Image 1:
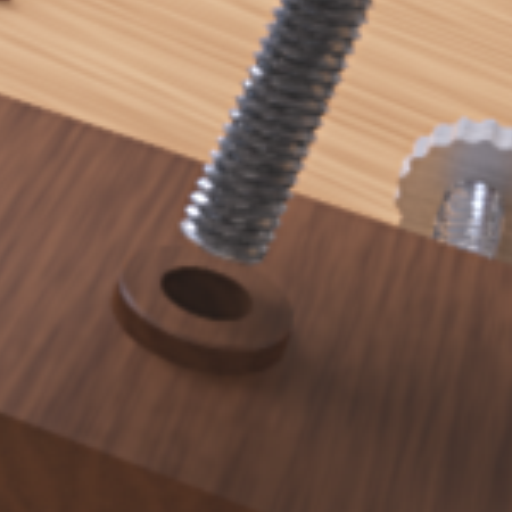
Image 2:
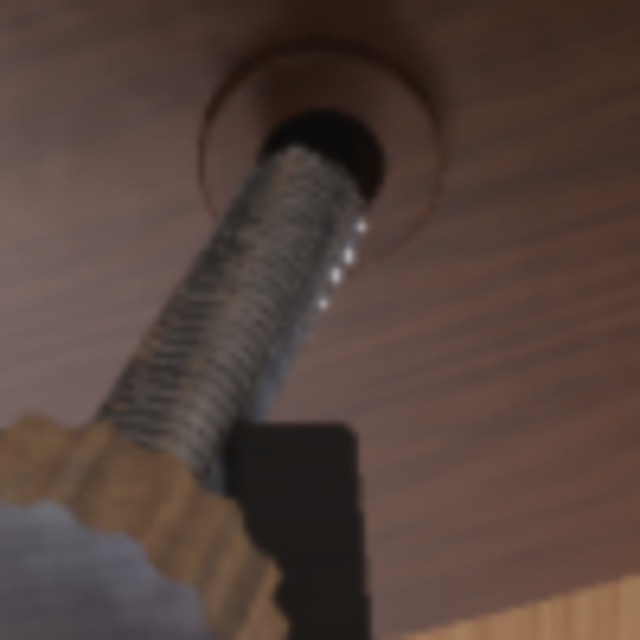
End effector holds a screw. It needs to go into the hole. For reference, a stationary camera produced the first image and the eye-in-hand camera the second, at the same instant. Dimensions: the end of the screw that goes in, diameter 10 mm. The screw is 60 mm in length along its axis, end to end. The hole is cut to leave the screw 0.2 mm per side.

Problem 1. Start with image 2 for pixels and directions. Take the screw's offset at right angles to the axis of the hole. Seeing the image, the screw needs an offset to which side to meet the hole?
The right

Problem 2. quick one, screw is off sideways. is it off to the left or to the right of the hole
to the left

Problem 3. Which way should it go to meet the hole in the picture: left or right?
Right

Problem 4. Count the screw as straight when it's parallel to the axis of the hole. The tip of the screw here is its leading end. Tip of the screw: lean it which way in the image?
Left

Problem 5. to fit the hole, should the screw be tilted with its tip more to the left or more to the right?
left

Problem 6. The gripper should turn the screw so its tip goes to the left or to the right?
So the tip goes to the left.
